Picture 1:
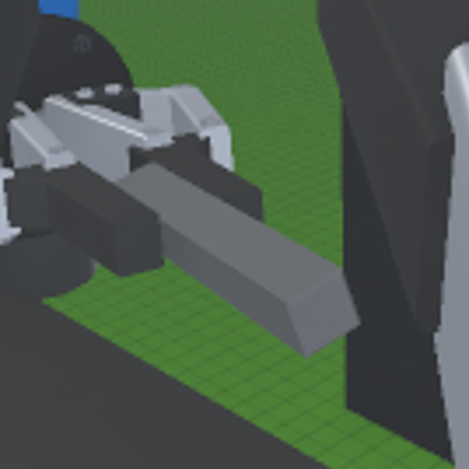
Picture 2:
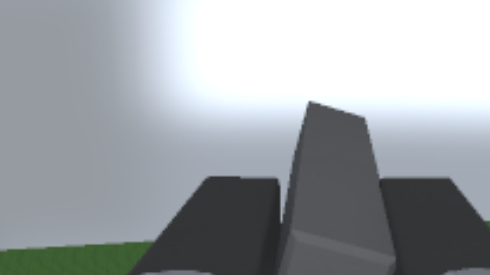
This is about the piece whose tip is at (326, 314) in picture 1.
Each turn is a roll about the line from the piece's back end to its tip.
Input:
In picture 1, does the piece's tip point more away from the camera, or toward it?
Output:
Toward

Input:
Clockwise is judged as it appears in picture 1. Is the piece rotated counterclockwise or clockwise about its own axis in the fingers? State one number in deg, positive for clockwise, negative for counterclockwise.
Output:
-16

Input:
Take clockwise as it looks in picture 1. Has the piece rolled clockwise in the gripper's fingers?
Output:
No
